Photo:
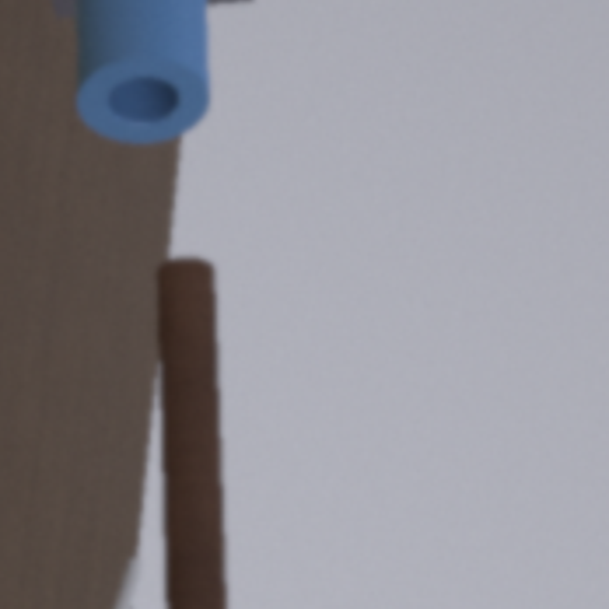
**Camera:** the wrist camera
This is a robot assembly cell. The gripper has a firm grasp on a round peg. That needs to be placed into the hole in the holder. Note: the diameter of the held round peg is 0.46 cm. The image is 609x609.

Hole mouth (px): (143, 102)
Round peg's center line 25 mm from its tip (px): (195, 573)
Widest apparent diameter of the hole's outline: 71 px
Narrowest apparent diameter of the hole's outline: 45 px
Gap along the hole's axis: 16 mm
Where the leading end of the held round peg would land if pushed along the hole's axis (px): (180, 88)
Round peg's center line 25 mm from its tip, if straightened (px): (195, 573)

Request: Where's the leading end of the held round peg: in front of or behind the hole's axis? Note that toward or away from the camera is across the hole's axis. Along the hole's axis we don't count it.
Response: In front
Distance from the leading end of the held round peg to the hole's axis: 3 mm
